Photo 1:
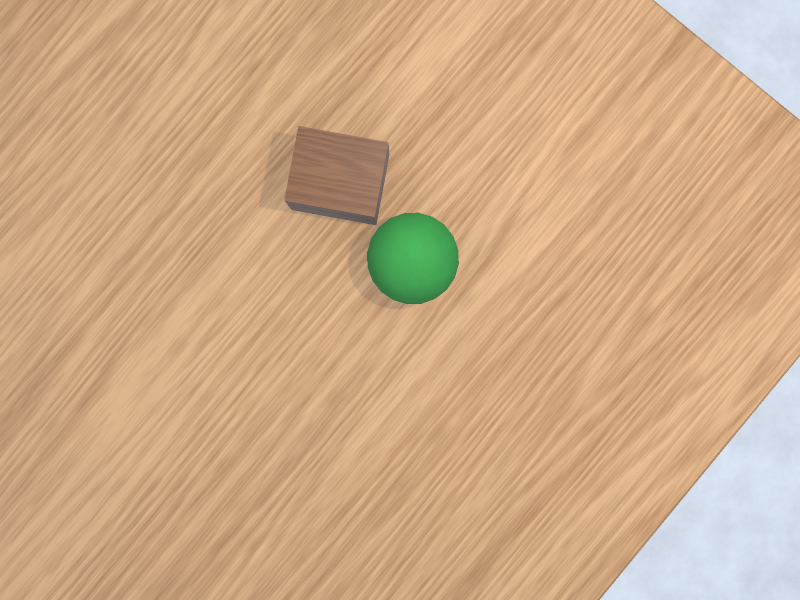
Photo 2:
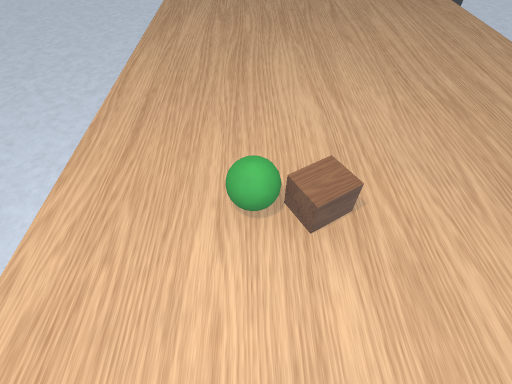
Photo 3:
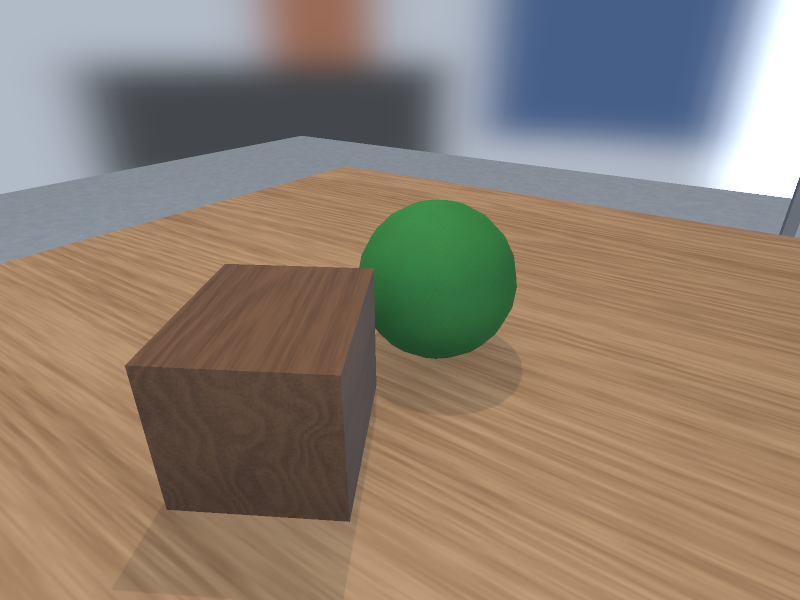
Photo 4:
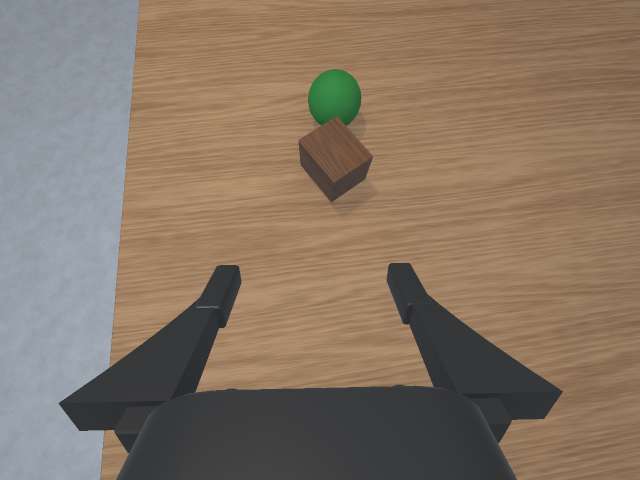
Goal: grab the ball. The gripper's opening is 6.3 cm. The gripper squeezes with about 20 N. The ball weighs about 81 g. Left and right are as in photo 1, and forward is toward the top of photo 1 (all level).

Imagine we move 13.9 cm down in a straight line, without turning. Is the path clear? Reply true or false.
true
